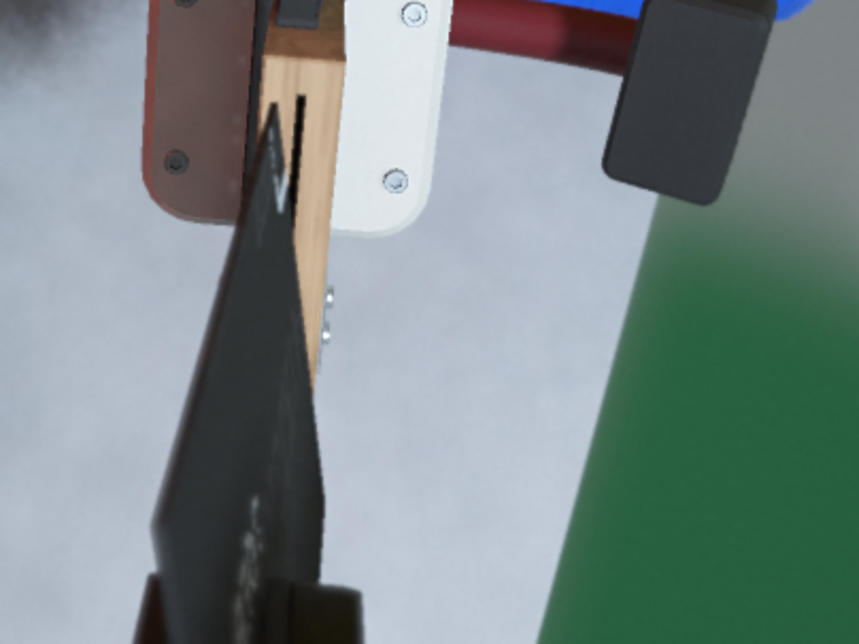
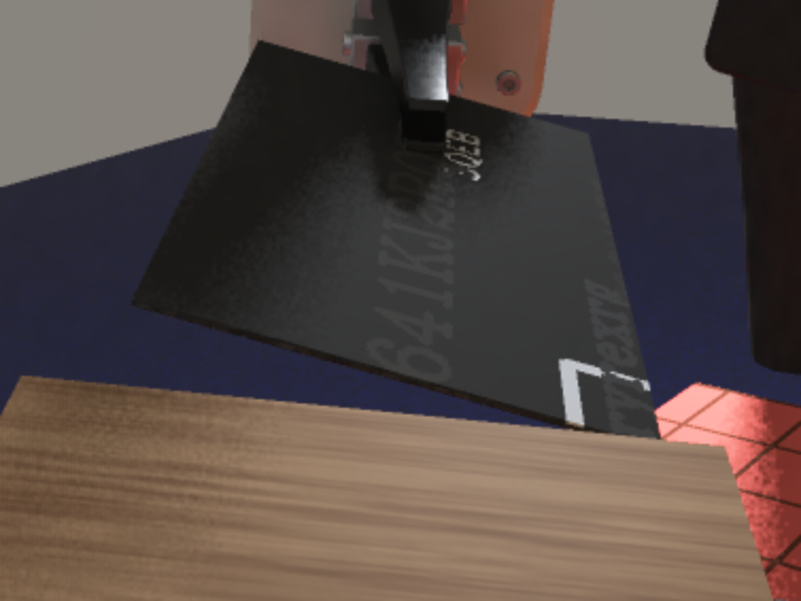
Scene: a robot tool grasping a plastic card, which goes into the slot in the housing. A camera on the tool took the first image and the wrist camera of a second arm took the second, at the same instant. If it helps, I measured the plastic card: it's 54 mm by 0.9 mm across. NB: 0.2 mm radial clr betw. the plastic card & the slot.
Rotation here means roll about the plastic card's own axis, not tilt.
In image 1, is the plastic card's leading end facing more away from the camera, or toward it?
away
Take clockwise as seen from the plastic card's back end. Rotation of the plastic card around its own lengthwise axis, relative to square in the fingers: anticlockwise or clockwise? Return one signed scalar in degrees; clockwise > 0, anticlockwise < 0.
-11
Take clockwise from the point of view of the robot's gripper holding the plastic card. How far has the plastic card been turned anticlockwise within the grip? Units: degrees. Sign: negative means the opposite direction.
11
